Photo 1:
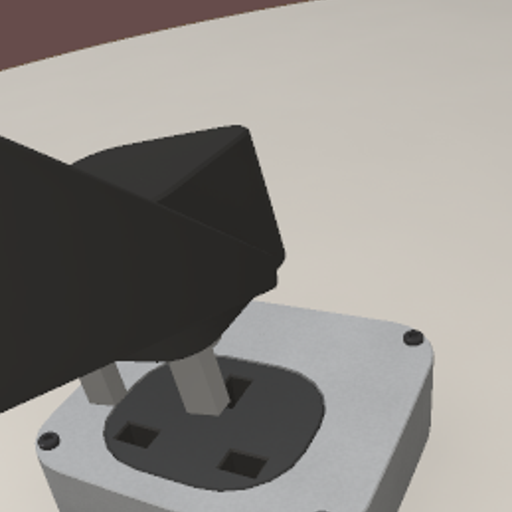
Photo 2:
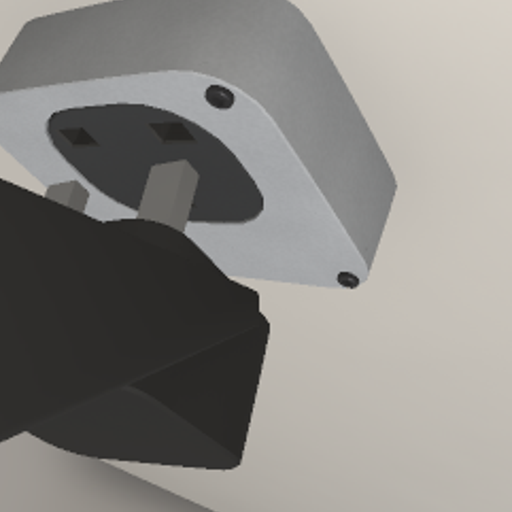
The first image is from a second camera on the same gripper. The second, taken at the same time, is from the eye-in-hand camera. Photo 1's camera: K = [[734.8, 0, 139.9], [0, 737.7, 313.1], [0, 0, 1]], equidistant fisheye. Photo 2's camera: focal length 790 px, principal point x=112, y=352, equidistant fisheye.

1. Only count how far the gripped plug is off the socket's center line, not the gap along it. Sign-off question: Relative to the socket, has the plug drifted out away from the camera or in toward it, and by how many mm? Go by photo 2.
In toward the camera, 3 mm
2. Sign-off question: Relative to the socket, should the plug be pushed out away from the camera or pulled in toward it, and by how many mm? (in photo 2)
Out away from the camera, 3 mm
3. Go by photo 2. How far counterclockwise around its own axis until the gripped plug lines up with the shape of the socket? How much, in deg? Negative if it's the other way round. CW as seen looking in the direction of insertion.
0
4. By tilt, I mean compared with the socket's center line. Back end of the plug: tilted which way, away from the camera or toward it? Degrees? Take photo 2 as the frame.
Toward the camera, 6°
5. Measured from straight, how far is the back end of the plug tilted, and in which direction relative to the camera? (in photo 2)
6°, toward the camera
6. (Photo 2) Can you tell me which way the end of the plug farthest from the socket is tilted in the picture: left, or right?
Right
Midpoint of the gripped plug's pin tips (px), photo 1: x=184, y=373
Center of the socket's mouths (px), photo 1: x=213, y=415
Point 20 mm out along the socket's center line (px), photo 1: x=196, y=326
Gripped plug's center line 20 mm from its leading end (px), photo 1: x=148, y=277
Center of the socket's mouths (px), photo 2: x=151, y=168
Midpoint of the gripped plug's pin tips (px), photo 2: x=152, y=209
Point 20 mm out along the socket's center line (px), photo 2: x=105, y=263
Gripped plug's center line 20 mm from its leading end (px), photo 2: x=121, y=313
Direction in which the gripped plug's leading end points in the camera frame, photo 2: [0.26, -0.91, 0.33]
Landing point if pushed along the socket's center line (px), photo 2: x=171, y=168
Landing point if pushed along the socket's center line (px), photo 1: x=191, y=410
